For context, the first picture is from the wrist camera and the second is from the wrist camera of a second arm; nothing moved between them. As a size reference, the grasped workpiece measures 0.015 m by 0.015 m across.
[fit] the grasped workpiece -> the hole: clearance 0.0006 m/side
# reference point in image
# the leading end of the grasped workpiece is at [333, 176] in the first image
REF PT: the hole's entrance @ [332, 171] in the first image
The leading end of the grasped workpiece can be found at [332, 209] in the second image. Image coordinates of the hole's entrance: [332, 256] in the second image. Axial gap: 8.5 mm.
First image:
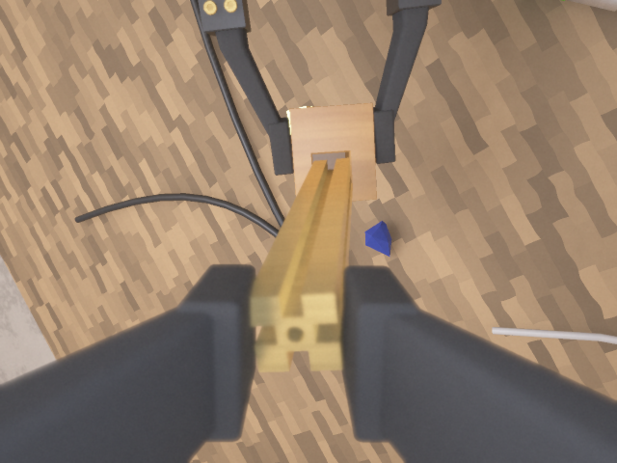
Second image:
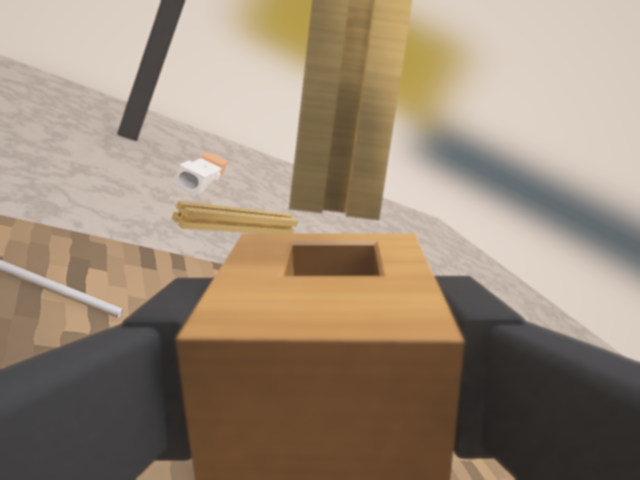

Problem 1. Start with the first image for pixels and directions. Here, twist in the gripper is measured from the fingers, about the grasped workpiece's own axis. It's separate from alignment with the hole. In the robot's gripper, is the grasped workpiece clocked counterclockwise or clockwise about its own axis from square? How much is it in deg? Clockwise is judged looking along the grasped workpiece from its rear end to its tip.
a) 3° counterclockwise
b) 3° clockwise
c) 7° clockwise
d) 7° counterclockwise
d
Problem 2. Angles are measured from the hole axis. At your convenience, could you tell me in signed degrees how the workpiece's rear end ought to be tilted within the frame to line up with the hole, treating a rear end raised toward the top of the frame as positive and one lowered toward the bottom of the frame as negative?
+9°
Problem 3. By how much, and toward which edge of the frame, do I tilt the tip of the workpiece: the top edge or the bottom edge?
9° toward the bottom edge
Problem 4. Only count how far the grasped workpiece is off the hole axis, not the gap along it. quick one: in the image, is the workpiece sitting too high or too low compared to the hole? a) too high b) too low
b
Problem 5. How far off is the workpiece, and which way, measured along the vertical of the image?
1.7 mm toward the bottom
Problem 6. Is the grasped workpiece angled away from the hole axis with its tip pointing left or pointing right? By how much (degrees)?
right, 7°
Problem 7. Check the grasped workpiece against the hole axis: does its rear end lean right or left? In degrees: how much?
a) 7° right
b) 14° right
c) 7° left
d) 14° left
c
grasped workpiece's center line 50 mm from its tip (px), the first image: [324, 211]
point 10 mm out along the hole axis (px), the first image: [333, 172]
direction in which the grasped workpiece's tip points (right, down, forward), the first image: [0.11, -0.34, 0.94]
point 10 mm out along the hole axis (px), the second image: [332, 203]
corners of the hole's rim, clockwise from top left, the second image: [292, 242], [374, 241], [380, 275], [282, 274]
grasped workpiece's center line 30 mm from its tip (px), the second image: [356, 32]
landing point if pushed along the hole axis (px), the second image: [333, 253]
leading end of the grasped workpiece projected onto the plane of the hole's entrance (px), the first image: [332, 175]
